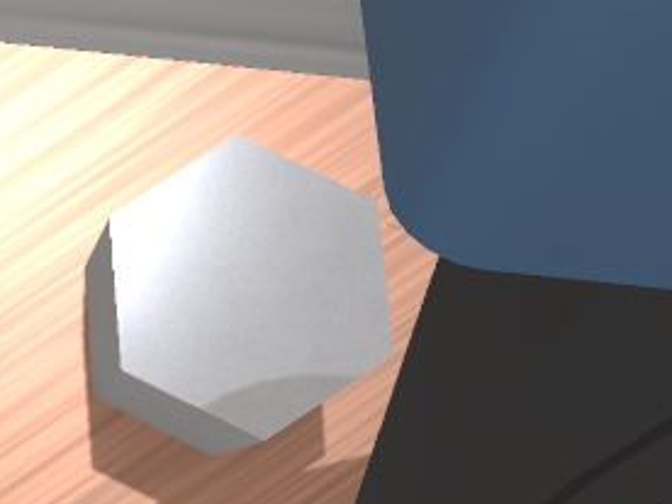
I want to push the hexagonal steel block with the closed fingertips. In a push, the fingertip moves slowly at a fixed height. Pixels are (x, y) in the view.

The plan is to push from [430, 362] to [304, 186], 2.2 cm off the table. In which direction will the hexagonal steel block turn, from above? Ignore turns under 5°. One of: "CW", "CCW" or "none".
CCW
